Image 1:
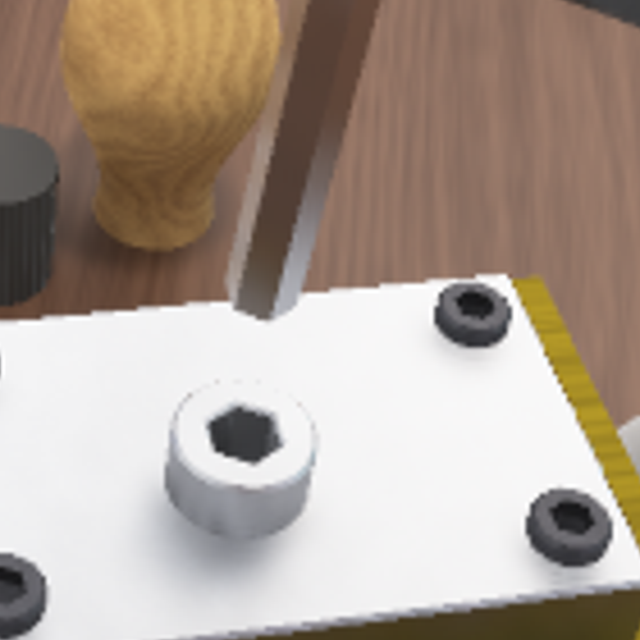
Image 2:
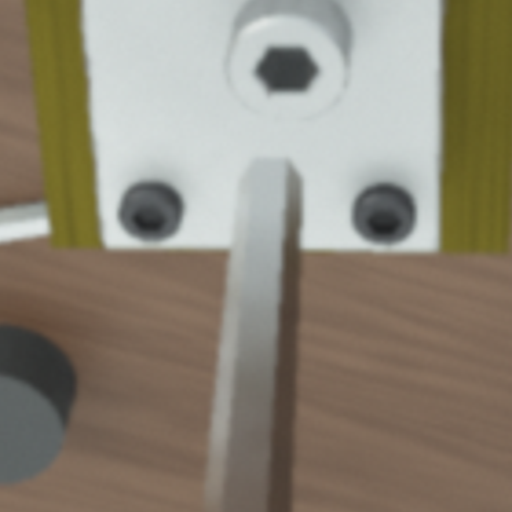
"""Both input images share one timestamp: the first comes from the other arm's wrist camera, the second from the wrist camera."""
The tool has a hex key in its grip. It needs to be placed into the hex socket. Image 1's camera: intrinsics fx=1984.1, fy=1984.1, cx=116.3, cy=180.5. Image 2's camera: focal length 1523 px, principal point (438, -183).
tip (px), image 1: (260, 297)
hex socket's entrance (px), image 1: (244, 432)
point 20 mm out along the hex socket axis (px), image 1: (276, 246)
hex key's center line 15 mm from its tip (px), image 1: (297, 148)
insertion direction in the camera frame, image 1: [-0.07, 0.74, 0.67]
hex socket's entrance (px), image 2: (287, 72)
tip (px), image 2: (271, 178)
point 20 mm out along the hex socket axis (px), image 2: (265, 212)
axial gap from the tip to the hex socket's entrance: 14.9 mm
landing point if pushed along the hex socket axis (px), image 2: (287, 77)
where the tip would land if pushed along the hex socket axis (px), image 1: (237, 432)
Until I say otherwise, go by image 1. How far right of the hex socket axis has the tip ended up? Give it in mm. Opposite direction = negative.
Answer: -0.5
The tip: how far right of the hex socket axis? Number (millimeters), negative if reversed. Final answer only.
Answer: -0.5
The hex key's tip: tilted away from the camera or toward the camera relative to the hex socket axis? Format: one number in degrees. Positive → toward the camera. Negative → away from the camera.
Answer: -2
